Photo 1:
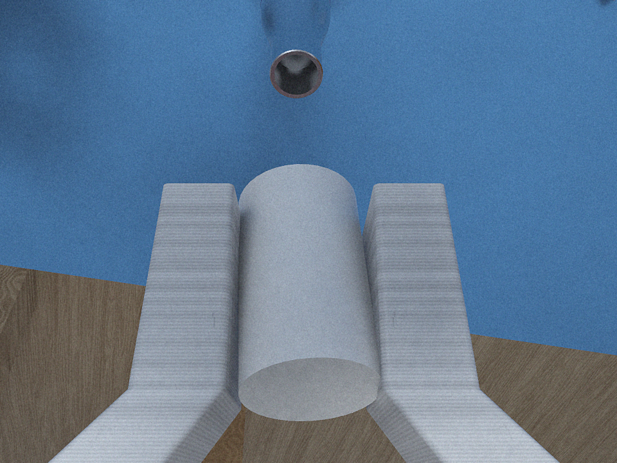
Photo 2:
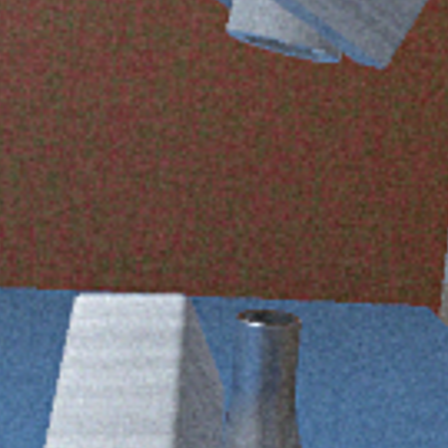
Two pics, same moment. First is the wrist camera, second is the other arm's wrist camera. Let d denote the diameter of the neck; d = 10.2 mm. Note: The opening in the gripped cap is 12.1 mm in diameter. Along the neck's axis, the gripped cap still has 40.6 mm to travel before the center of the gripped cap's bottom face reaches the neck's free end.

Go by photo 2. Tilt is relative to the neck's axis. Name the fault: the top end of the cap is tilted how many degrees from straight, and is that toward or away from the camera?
6 degrees away from the camera
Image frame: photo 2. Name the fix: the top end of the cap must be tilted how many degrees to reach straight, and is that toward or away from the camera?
6 degrees toward the camera
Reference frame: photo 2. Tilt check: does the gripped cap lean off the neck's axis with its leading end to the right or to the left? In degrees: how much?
Left, 8 degrees
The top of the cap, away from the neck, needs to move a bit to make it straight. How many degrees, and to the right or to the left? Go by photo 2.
8° to the left
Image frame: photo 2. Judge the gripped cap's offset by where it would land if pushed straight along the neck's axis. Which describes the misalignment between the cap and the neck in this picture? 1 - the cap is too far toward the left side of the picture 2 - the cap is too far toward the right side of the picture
1
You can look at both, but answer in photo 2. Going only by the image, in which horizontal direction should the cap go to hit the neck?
Rightward
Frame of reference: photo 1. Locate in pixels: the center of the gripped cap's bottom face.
[297, 203]
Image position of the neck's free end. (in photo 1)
[296, 75]
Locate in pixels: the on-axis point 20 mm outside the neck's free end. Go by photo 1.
[297, 131]
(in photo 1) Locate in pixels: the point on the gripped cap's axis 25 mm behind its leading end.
[308, 361]
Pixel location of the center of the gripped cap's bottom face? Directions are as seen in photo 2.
[283, 47]
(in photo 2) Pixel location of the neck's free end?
[269, 317]
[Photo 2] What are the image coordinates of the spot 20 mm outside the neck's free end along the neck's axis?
[279, 190]
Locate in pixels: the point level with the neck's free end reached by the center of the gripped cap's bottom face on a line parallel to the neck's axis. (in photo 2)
[263, 317]
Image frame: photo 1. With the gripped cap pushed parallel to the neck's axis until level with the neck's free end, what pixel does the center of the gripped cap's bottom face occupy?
[295, 70]
